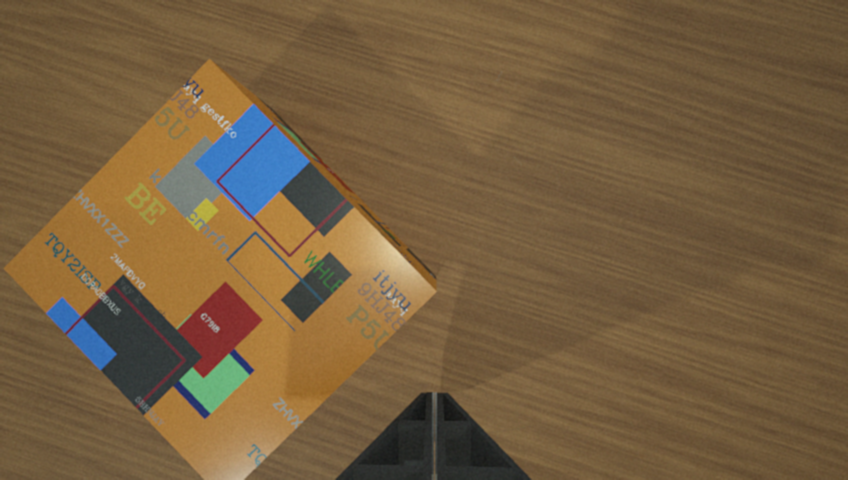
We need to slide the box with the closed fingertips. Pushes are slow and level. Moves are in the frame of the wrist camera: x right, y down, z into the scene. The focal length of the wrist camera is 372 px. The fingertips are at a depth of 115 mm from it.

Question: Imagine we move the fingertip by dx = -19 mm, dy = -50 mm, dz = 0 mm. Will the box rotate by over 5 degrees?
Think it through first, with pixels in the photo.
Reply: The push goes from (434, 410) to (373, 249).
In the photo, it goes mostly up.
The center of mass is at (251, 272). Projected to the push's height, it's at (262, 270).
The push's line passes right of the center of mass.
Pushing up, right of the center of mass, turns it counterclockwise.
Answer: Yes.
